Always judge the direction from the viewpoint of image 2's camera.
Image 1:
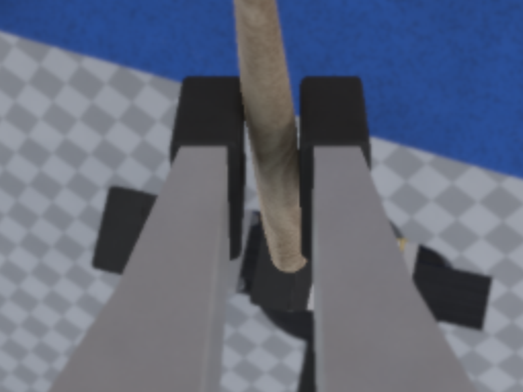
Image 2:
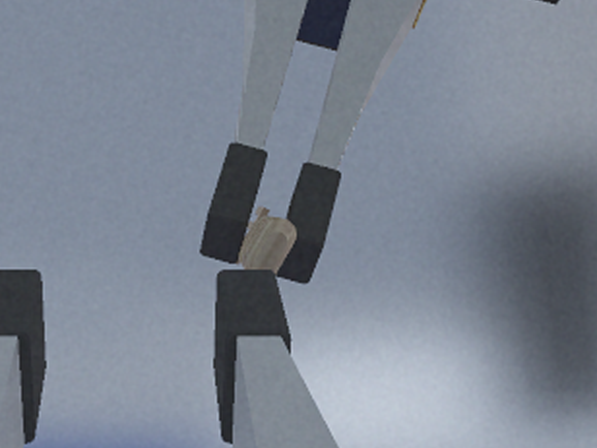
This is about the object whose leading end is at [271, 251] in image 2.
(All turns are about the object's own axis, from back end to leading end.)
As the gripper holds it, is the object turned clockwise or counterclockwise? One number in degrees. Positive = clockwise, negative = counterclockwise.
14
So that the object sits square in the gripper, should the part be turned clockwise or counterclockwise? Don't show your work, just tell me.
Counterclockwise
